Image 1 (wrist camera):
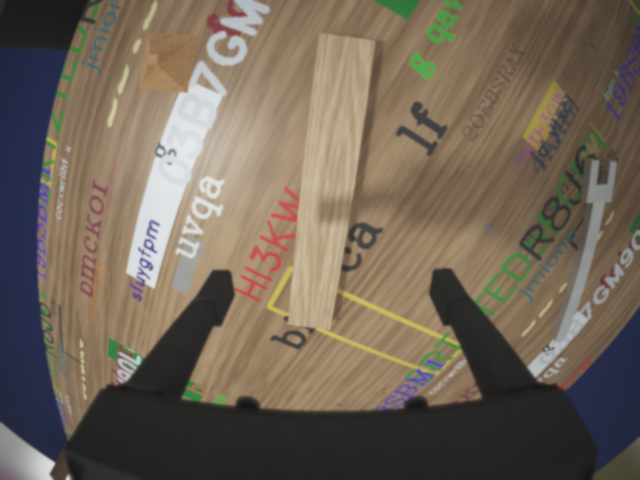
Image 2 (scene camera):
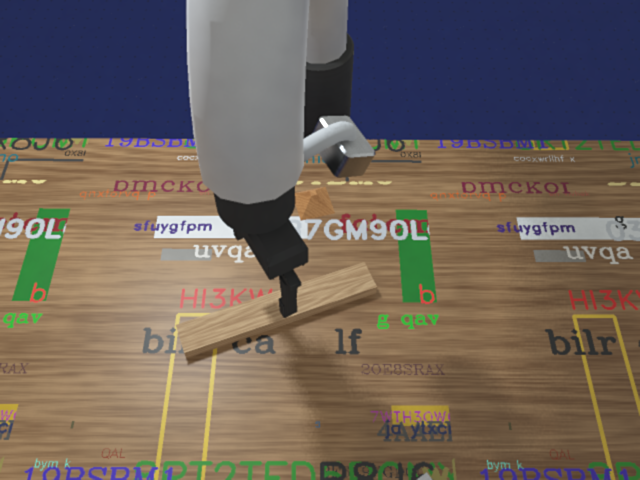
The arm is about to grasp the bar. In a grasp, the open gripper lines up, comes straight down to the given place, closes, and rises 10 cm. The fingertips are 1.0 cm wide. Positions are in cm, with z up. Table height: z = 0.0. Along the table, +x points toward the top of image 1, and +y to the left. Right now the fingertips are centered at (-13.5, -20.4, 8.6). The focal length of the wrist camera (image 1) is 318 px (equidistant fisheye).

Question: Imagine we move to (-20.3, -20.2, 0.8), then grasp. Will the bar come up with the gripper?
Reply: Yes

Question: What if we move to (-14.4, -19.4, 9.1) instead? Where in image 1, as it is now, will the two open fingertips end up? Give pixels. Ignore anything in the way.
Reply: (211, 307) and (405, 308)
